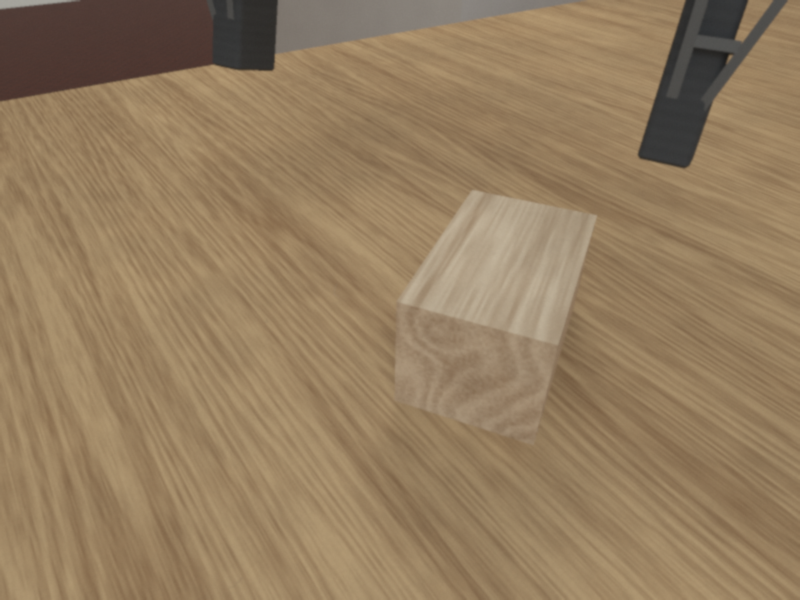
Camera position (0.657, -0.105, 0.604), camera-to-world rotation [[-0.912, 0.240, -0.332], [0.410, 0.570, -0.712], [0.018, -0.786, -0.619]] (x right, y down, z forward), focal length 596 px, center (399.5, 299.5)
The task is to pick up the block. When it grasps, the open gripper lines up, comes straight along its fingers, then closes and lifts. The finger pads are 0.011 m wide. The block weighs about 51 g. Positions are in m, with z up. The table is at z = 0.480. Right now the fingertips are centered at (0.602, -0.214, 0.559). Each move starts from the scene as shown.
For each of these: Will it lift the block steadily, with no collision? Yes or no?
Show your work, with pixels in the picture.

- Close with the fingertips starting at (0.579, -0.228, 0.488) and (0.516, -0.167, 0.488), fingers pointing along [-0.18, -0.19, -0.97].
Open fingertips: (459, 308) and (772, 380)
Their height above the table: 0.008 m
Way in: a finger hits the block at (429, 255).
Answer: No

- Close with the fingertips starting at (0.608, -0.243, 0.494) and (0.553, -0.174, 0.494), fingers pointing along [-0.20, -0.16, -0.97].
Open fingertips: (354, 286) and (654, 384)
Their height above the table: 0.014 m
Way in: clear.
The fingers overlap it by 0.023 m from their tips.
Width at the pads: 0.039 m
Once gripped, the pads press on it about 5° from head-on.
Weight: about 51 g
Center of mass: (499, 304)
The pads can hold that.
Answer: Yes

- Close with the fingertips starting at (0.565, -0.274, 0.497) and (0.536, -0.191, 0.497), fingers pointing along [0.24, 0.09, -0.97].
Open fingertips: (435, 204) and (662, 320)
Their height above the table: 0.017 m
Way in: clear.
The fingers overlap it by 0.019 m from their tips.
They meet a corner or a slope.
That's too steep for friction to hold.
Answer: No

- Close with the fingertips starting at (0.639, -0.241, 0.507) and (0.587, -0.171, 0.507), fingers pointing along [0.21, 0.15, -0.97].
Open fingertips: (249, 279) and (563, 400)
Their height above the table: 0.027 m
Way in: clear.
The fingers overlap it by 0.010 m from their tips.
They meet a corner or a slope.
That's too steep for friction to hold.
Answer: No

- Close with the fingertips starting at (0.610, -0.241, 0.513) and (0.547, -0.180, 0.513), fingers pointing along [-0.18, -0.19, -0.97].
Open fingertips: (348, 239) and (677, 310)
Their height above the table: 0.033 m
Way in: clear.
The fingers overlap it by 0.004 m from their tips.
Width at the pads: 0.038 m
Once gripped, the pads press on it head-on.
Weight: about 51 g
Center of mass: (499, 304)
The pads can hold that.
Answer: Yes
